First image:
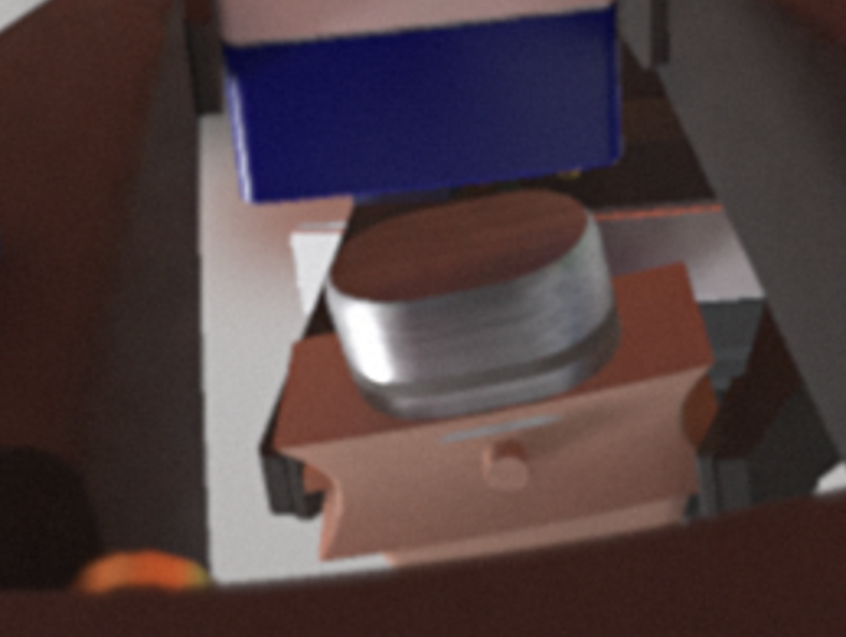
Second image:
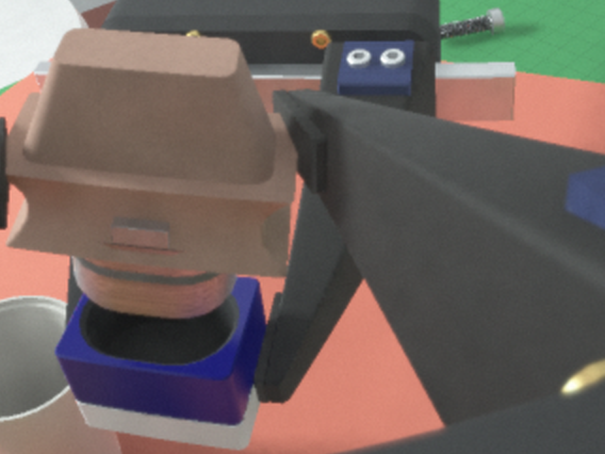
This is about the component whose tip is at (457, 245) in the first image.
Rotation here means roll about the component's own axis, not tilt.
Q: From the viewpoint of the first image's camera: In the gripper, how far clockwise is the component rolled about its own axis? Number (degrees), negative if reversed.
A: -18

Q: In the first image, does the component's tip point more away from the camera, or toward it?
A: toward

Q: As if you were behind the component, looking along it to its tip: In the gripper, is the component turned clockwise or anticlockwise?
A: clockwise

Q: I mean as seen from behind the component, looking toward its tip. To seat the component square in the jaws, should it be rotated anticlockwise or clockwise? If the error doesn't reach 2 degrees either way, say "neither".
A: anticlockwise
